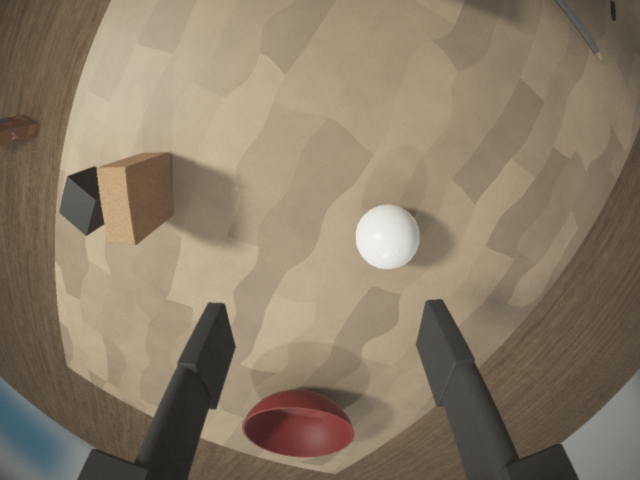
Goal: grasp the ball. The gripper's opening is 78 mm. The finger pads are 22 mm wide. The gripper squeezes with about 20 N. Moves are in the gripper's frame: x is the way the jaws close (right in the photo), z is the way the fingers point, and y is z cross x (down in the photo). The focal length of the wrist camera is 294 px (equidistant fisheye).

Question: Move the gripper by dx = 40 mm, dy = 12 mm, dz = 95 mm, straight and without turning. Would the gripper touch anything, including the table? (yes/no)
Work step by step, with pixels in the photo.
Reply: Path of the gripper's tip: [325, 328] to [380, 250]
Height above the table: 154 mm to 59 mm
Nothing is in the way.
Answer: no

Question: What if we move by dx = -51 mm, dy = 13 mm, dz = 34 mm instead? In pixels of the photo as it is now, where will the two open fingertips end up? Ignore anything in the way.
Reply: [168, 299] and [302, 303]

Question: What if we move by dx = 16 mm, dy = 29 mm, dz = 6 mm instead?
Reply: [278, 364] and [436, 357]

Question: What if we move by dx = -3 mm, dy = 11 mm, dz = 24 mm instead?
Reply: [240, 312] and [396, 310]

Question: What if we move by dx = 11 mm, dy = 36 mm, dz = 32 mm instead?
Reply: [275, 338] and [412, 334]
